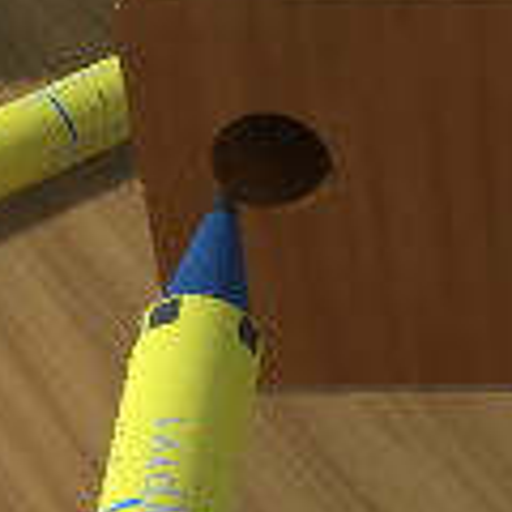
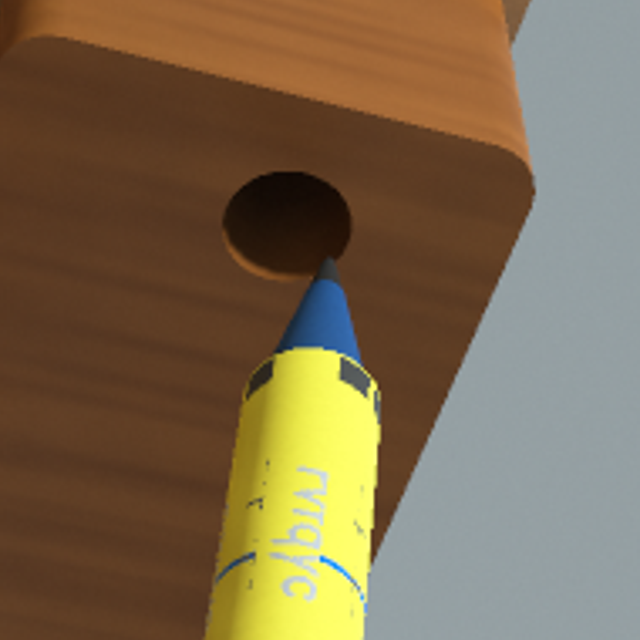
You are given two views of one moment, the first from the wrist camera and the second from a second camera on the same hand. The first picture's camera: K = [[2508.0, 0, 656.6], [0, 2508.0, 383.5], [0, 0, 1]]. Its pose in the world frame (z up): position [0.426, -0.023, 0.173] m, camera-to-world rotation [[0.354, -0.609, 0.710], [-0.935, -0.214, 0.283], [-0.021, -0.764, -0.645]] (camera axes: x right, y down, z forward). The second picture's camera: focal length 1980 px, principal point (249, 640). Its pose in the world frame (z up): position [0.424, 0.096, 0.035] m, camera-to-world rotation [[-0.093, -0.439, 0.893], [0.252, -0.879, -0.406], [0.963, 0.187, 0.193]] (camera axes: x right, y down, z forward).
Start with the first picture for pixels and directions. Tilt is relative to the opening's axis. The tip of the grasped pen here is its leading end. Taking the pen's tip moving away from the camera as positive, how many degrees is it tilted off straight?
-6°
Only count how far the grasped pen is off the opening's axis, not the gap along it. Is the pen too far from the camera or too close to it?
Too close to the camera, by 1.6 mm.
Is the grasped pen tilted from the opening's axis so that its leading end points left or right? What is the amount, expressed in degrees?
Left, 1 degree
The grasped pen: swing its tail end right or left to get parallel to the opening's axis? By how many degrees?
Left, 1 degree
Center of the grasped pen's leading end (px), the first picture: (229, 188)
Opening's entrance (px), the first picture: (271, 163)
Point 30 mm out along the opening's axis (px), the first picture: (218, 413)
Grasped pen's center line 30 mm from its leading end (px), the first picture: (172, 483)
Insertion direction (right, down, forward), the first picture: [0.01, -0.65, 0.76]
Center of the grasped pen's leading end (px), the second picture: (328, 263)
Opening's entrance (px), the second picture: (287, 227)
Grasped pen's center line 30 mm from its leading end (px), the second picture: (295, 545)
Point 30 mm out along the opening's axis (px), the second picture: (293, 503)
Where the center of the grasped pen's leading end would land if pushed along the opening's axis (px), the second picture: (326, 210)
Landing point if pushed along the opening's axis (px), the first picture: (240, 139)
